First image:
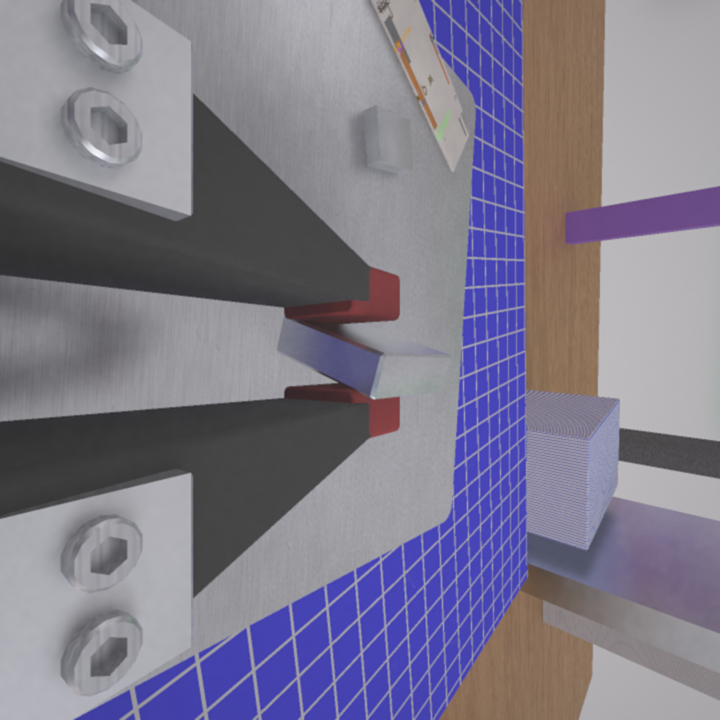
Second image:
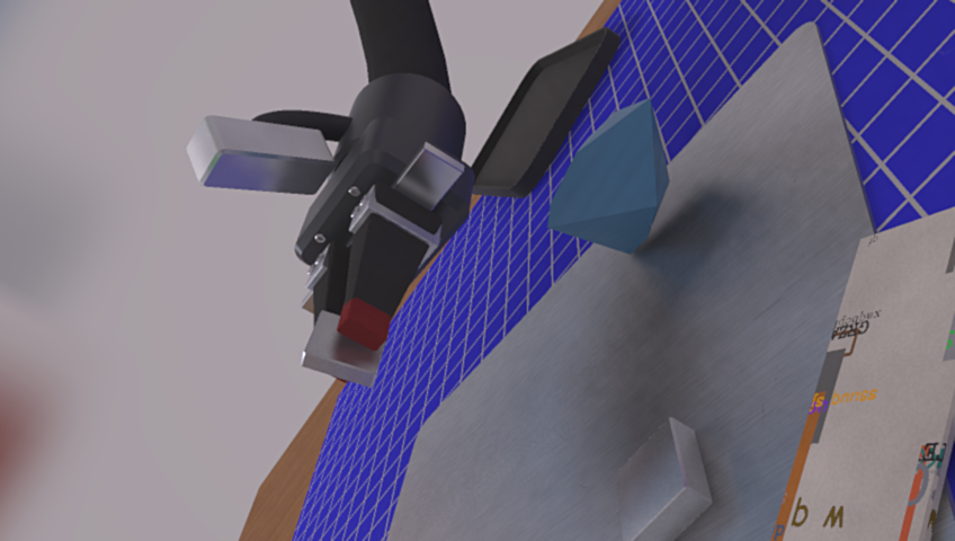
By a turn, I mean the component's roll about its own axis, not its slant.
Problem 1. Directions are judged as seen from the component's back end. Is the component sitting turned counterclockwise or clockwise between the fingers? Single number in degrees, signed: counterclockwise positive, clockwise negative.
-18.1
